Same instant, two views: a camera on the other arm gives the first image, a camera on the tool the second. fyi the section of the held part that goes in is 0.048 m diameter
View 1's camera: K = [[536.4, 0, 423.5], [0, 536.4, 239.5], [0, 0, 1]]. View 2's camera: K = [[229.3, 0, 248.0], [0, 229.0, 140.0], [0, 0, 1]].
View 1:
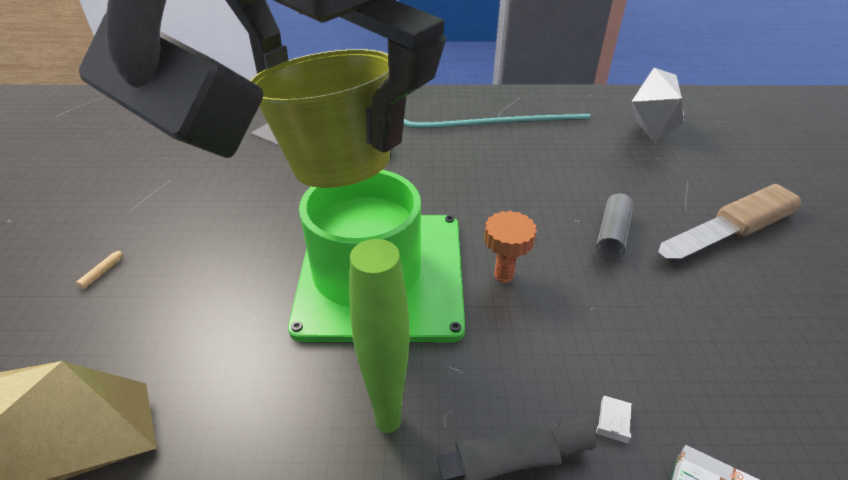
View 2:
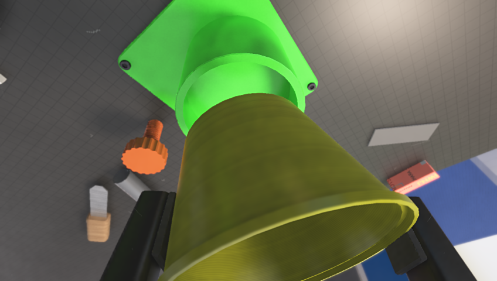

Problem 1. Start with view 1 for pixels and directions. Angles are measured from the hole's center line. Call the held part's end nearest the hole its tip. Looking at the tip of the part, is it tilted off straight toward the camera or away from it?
Toward
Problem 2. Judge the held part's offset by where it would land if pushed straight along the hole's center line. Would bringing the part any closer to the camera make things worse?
Yes
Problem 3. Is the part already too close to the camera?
Yes
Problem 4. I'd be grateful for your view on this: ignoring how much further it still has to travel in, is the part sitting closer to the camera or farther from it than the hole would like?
closer
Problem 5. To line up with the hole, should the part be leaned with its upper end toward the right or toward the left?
Its upper end should be leaned toward the right.
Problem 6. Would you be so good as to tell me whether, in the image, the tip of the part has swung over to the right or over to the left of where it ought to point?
It has swung 6° over to the right.
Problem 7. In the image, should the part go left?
No
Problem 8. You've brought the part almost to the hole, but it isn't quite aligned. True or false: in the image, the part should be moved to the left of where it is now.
False
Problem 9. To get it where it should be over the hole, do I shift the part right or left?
right
